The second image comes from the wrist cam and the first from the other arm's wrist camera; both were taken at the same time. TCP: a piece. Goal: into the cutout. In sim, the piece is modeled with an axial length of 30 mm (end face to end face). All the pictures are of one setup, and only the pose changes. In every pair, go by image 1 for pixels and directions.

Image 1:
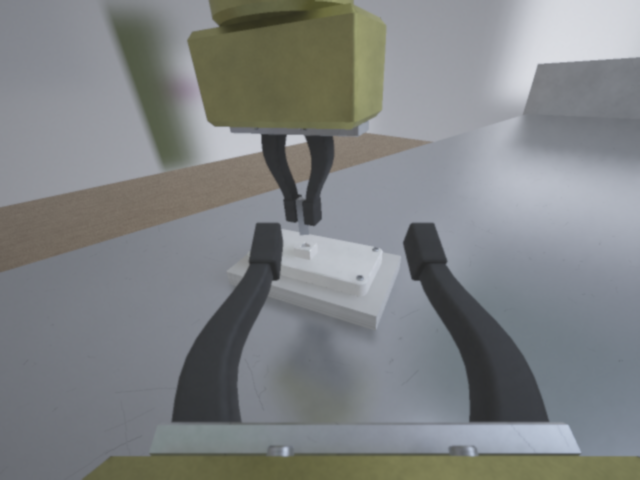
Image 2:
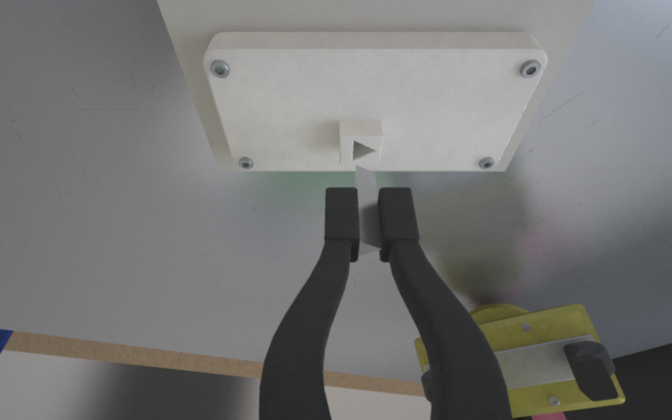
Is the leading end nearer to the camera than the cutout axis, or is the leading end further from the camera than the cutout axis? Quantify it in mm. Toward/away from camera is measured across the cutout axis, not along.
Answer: 0.0 mm
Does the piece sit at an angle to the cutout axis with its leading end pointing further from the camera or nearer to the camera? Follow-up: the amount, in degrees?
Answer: 0°
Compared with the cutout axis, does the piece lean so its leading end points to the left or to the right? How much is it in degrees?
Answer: 0°
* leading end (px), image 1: [304, 233]
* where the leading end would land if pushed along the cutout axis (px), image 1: [305, 245]
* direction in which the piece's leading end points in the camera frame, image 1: [0.06, 0.86, 0.51]

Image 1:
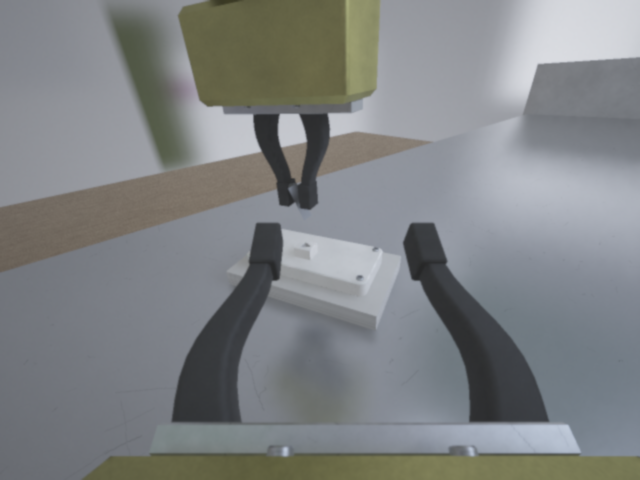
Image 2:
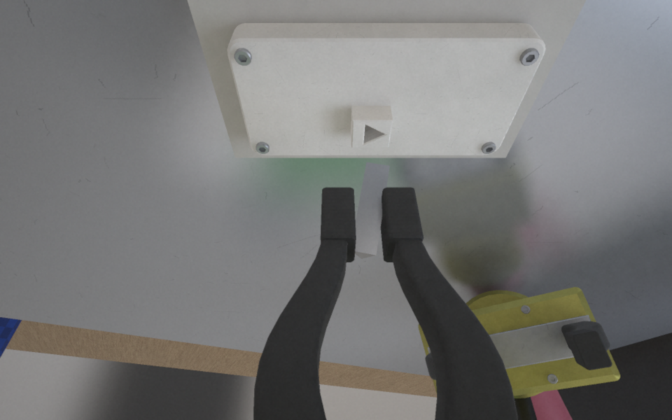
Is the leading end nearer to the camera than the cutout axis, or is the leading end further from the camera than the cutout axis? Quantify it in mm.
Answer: further, 4.6 mm
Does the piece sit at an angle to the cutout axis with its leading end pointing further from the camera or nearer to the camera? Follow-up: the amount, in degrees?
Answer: further, 7°
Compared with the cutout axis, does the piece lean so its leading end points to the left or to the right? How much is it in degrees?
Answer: right, 17°
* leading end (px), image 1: [306, 217]
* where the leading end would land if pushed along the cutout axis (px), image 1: [308, 241]
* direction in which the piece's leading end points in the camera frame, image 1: [0.34, 0.72, 0.60]

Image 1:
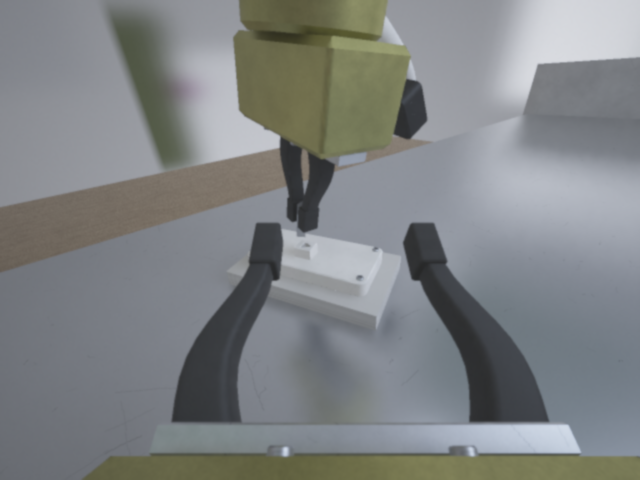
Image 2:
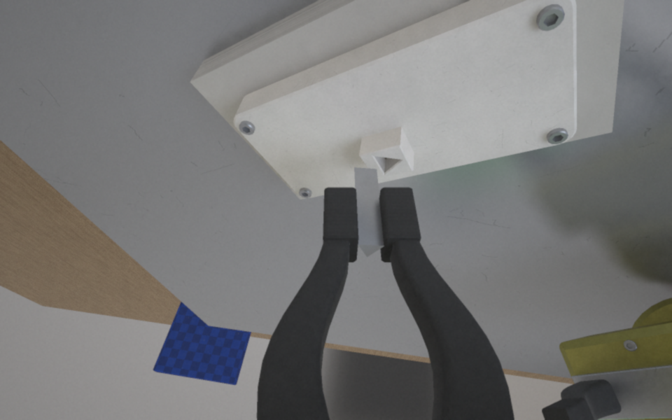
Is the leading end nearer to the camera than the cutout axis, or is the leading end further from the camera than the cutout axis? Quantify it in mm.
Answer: further, 6.5 mm
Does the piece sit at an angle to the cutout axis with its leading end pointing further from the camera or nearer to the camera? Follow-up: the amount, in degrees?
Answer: further, 6°
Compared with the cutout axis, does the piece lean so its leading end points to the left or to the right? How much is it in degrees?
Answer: left, 8°
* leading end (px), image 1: [301, 235]
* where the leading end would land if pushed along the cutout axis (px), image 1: [301, 241]
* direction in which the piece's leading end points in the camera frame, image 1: [-0.08, 0.81, 0.58]
